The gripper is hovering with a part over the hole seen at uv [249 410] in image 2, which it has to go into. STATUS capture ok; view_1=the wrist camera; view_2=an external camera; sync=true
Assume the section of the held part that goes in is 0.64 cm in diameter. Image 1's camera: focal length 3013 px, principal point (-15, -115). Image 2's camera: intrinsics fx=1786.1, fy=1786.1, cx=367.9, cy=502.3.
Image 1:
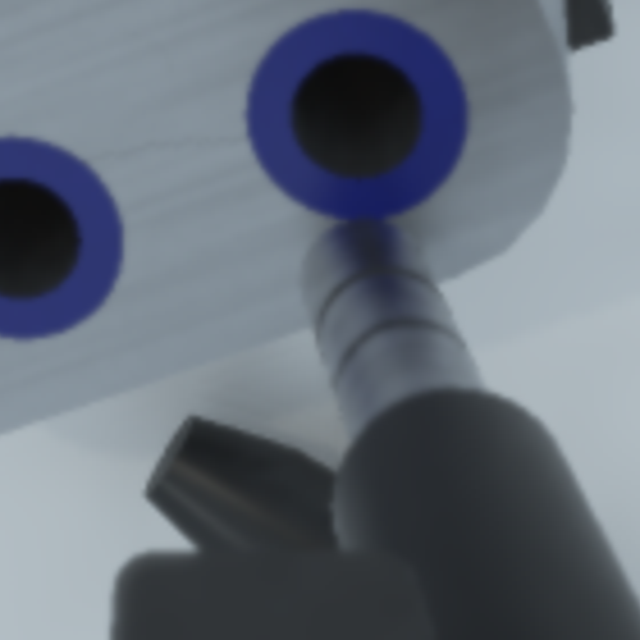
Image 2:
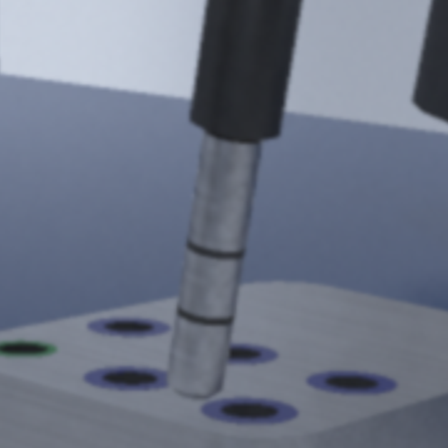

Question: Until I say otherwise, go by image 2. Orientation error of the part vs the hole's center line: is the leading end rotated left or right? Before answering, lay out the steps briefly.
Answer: Leading end at (193, 391)
30 mm back along its center line: (234, 126)
If it were straight, that would be at (200, 116)
The difference has a component of 35.2 px right
At about 9.61 px/mm, that's 35.2 / 9.61 = 3.7 mm
Its rear end leans asin(3.7 / 30) = 7° that way, so its leading end points left
Answer: Left
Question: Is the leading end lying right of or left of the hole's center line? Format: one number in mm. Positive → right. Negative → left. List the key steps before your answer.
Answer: Leading end at (193, 391), hole at (249, 410)
Gap along the axis ≈ 3.0 mm
Pushed straight in, it lands at (192, 417)
Its miss has a component of 56.6 px left
Scale that way ≈ 8.94 px/mm
Offset = 56.6 / 8.94 = 6.3 mm
Answer: -6.3
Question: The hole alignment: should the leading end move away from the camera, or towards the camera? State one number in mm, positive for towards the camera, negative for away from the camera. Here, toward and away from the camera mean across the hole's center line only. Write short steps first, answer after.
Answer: Image 2: leading end at (193, 391), hole at (249, 410)
Image 1: leading end at (361, 273), hole at (356, 115)
Let g be the gap along the axis, d the offset away from image 2's camera, and s the offset to the right in image 2
s ≈ -6.3 mm
In image 2 it looks 1.9 mm out along the axis: 0.96 g + 0.27 d = 1.9
In image 1 it looks 1.3 mm across the axis (right is positive): -0.95 d + 0.32 s = 1.3
Solving: g = 3.0 mm, d = -3.5 mm
Answer: -3.5
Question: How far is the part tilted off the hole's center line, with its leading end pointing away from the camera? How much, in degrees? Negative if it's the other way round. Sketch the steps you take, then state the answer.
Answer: If it were straight, the part would be seen about 75° from end-on
It's seen about 68° from end-on
Its rear end leans 75 - 68 = 7° towards the camera, so its leading end points away from the camera
Answer: 7
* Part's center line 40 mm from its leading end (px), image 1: (493, 604)
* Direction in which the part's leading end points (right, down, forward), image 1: [0.00, -0.18, 0.98]
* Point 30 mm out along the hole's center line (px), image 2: (258, 143)
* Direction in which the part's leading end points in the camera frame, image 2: [-0.18, 0.89, 0.42]
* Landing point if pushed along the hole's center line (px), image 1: (363, 252)
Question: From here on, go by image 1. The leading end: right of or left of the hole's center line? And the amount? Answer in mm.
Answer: Right, 1.2 mm
